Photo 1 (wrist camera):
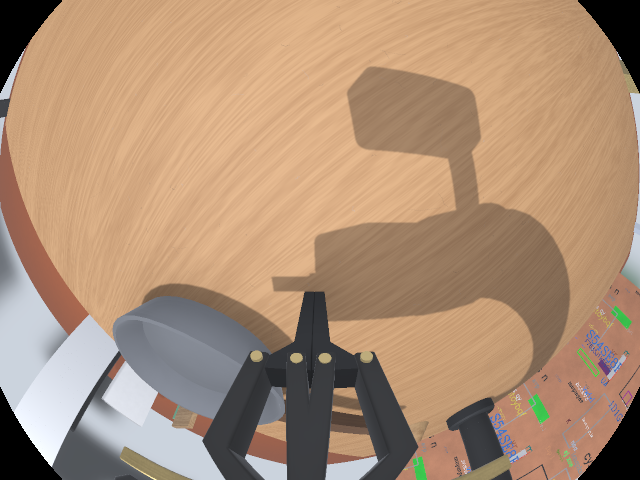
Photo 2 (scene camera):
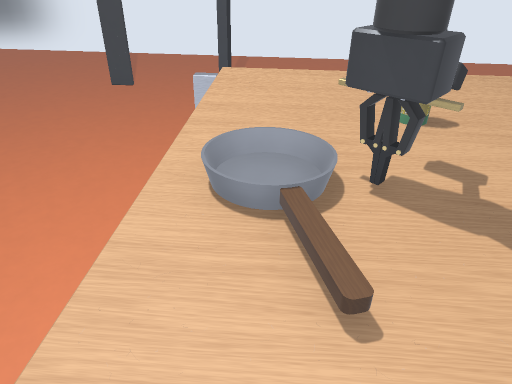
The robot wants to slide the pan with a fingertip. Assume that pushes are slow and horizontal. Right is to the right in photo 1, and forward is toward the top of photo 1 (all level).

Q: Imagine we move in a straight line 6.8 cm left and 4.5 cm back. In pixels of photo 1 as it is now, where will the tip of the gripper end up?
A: (221, 344)

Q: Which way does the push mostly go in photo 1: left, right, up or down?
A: left

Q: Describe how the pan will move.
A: It slides, and turns counterclockwise by about 10° (seen from above).
